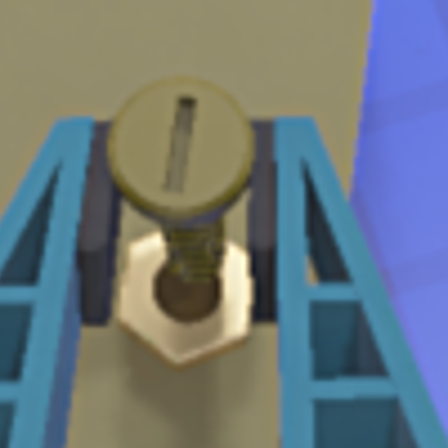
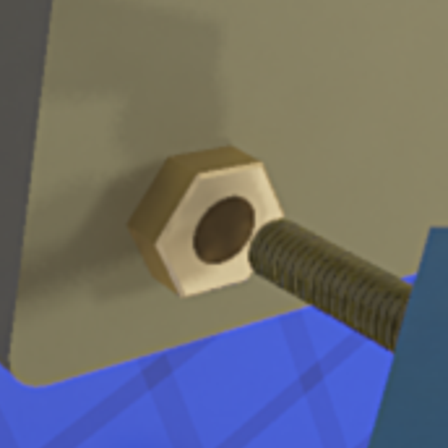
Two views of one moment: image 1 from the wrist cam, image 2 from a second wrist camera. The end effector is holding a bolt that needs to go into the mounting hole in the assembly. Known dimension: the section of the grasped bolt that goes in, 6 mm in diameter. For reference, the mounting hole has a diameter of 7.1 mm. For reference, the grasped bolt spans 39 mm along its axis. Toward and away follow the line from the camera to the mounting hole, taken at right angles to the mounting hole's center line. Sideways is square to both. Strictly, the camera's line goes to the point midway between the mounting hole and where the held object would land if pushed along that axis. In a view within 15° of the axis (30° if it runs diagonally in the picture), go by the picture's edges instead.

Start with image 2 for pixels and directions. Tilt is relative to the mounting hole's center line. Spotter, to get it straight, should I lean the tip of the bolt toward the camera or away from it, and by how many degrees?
Toward the camera, 2°
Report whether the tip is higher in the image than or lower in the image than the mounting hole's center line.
Higher
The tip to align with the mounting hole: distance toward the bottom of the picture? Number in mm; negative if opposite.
1
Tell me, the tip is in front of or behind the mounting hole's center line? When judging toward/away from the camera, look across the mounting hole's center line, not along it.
Behind
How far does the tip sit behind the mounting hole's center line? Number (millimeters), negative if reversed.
2
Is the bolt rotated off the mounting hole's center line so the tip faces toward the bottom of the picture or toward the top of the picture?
Down
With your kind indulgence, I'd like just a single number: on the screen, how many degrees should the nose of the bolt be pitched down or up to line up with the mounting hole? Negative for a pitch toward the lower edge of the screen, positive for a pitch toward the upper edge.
+2°
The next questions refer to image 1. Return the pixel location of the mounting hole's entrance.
(188, 287)
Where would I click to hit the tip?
(197, 253)
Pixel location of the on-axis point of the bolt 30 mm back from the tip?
(185, 174)
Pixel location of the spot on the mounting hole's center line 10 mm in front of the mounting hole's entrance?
(188, 266)
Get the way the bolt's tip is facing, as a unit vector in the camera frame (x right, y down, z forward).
[0.00, 0.29, 0.96]
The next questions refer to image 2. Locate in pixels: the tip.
(271, 246)
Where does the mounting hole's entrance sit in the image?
(224, 230)
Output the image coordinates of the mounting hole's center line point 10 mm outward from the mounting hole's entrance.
(281, 266)
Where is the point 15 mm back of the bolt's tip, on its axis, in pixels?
(363, 297)
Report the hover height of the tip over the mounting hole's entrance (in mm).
5 mm
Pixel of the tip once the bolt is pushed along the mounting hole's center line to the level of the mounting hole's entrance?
(245, 229)
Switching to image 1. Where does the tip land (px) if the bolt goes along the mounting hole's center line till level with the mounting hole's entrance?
(196, 263)
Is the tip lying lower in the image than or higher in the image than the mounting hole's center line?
Higher
